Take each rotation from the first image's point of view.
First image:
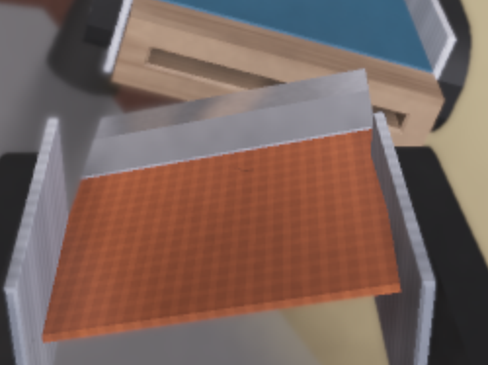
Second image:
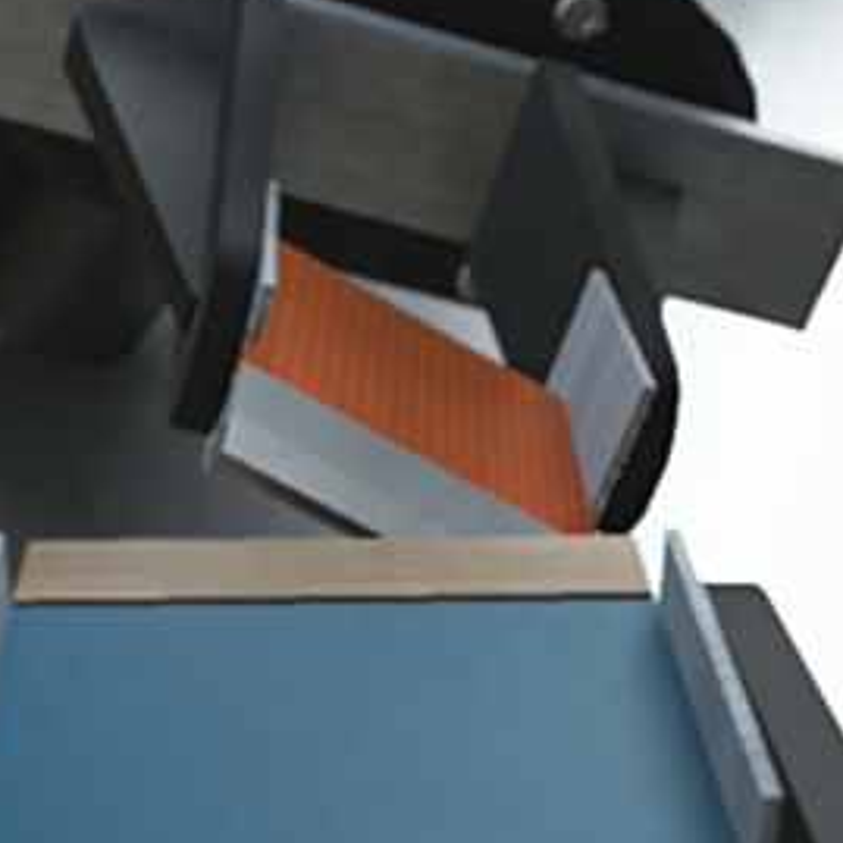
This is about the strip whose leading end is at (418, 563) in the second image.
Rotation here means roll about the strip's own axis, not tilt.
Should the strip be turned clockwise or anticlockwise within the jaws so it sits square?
clockwise
